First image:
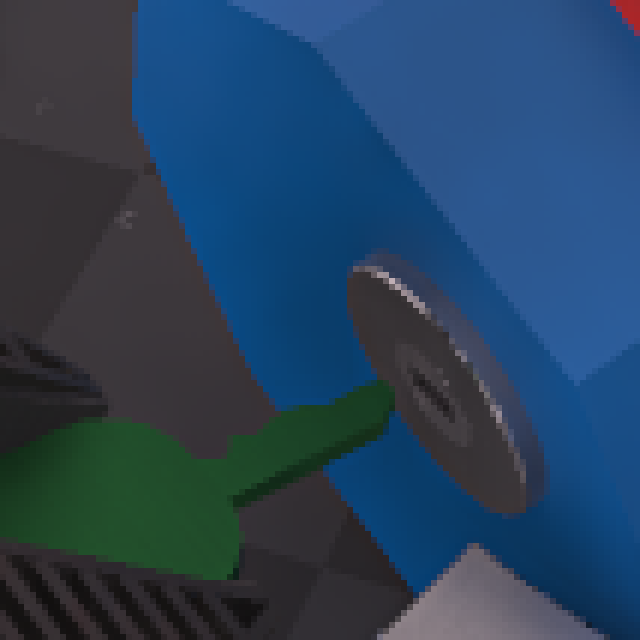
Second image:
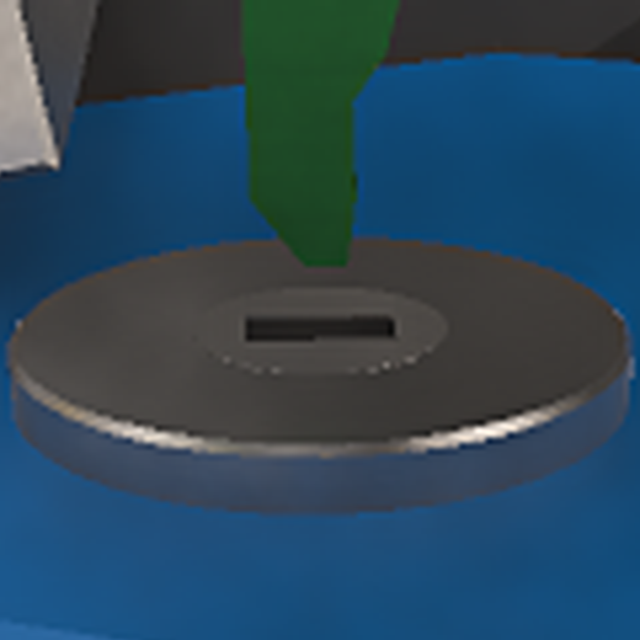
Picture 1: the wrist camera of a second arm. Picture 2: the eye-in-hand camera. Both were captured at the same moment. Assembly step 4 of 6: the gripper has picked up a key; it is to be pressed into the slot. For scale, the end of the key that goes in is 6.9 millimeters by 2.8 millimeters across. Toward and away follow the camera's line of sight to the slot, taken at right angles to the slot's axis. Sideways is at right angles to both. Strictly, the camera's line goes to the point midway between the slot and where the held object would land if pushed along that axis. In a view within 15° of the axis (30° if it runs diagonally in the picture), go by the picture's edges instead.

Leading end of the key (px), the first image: (388, 393)
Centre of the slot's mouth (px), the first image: (432, 393)
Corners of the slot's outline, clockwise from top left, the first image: (409, 362), (452, 406), (455, 425), (412, 381)
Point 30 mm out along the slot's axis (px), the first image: (199, 551)
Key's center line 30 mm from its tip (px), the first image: (142, 518)
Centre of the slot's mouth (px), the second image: (319, 329)
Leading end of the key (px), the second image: (325, 250)
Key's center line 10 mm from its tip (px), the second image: (324, 16)
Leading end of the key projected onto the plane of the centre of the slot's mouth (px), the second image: (326, 360)
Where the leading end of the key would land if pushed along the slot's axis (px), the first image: (426, 367)
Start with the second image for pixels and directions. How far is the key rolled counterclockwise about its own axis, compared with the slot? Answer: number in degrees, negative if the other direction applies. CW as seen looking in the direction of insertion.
-2
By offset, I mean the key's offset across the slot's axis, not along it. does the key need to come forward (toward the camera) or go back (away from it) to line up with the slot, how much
back, 4 mm
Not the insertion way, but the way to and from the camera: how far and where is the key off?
4 mm too close to the camera
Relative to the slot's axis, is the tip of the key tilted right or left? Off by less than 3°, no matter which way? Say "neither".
neither
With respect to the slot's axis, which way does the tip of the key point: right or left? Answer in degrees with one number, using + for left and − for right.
0
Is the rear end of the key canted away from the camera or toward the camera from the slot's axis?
Toward
